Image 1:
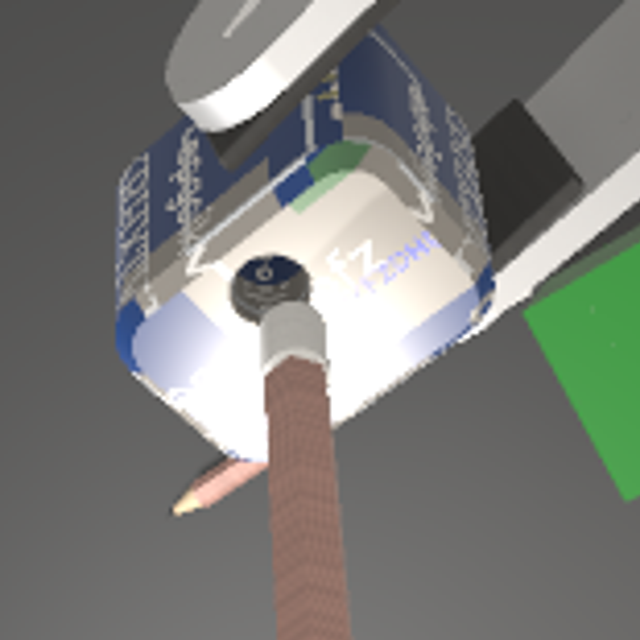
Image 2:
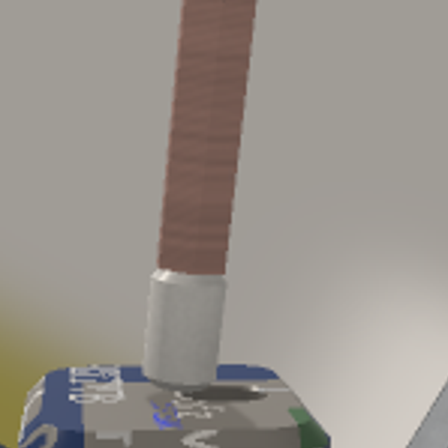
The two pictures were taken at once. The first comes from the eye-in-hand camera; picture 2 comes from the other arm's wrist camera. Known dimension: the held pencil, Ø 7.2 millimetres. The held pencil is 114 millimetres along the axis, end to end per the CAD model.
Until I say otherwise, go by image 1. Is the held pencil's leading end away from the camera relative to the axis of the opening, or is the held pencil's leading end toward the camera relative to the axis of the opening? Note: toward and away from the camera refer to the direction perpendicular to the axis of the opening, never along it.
Away
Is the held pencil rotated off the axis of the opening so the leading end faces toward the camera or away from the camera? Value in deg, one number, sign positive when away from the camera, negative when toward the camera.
7
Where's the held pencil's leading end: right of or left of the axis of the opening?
Right
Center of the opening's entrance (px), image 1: (270, 291)
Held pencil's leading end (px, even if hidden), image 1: (292, 327)
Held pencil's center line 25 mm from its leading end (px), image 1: (302, 461)
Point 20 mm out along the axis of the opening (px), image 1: (278, 415)
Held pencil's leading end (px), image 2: (178, 385)
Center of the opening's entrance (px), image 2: (225, 393)
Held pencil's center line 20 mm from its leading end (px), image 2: (200, 174)
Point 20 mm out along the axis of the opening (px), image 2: (228, 180)
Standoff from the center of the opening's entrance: 0.7 mm
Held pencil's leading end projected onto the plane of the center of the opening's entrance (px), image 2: (177, 392)
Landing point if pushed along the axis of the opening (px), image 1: (291, 323)
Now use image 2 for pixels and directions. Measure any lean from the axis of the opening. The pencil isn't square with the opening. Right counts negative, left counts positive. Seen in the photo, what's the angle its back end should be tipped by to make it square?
6°
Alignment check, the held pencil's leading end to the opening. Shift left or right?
Right
